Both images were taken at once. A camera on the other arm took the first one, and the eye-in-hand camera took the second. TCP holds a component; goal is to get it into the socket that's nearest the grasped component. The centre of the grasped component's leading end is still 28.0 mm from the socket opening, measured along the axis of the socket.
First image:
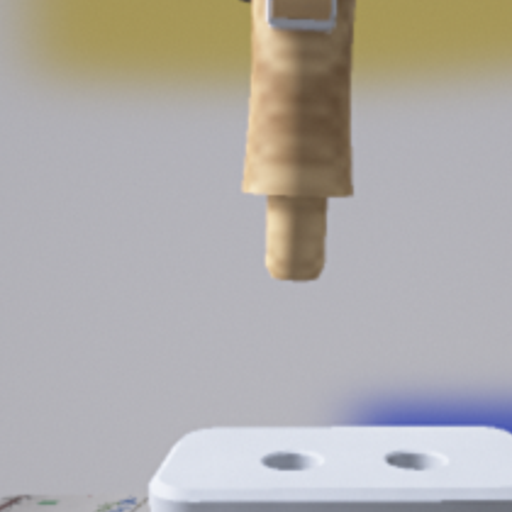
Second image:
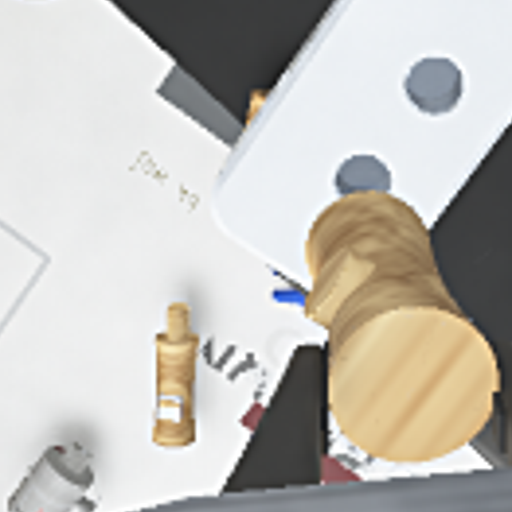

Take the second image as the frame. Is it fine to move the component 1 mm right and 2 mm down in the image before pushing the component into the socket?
No. Swing the component's back end 6° left, pivoting on its leading end. Then make that move, and guide it straight in.
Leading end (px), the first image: (295, 277)
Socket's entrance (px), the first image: (292, 459)
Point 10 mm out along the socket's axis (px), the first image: (291, 397)
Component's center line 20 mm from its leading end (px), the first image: (299, 133)
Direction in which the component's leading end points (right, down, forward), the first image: [-0.04, 0.94, 0.33]
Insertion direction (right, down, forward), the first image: [0.01, 0.97, 0.26]
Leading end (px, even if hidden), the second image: (358, 222)
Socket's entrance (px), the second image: (363, 181)
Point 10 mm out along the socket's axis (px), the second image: (364, 198)
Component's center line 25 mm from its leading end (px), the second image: (380, 287)
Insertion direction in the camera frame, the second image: [0.03, -0.27, 0.96]
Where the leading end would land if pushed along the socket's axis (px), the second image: (357, 170)
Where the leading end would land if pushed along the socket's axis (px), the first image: (298, 456)
